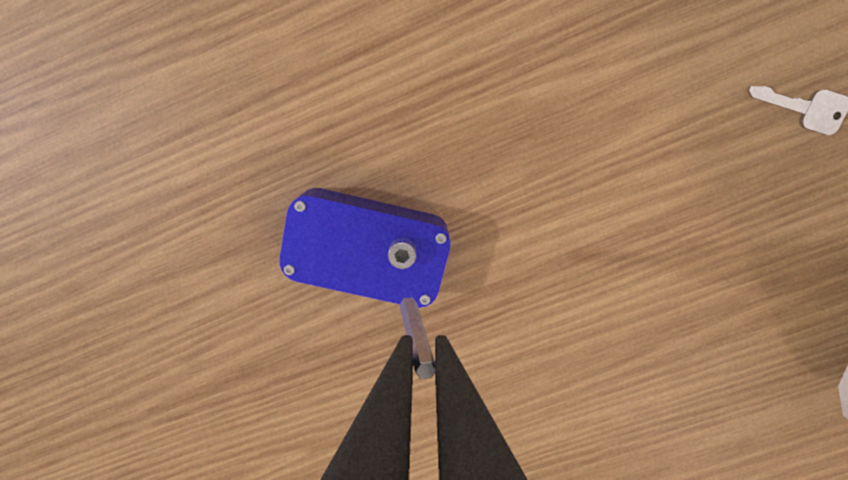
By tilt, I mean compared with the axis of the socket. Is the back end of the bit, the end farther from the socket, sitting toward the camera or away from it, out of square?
Away from it
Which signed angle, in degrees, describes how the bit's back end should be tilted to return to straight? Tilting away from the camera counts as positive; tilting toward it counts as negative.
-1.6°
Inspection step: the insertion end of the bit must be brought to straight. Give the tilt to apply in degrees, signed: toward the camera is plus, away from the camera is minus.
-1.6°
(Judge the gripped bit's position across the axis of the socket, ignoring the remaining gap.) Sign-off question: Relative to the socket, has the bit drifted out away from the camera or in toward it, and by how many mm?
Out away from the camera, 6.8 mm
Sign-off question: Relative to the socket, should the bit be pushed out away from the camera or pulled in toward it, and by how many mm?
In toward the camera, 6.8 mm
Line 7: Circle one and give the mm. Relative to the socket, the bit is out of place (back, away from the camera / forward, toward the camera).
Back, away from the camera, 6.8 mm
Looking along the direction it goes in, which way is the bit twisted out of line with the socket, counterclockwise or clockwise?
It's twisted 13.4° counterclockwise out of line.
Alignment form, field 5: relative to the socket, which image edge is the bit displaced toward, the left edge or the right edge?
Right edge
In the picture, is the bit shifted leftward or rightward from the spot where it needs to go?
It's shifted rightward.
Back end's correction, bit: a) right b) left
b
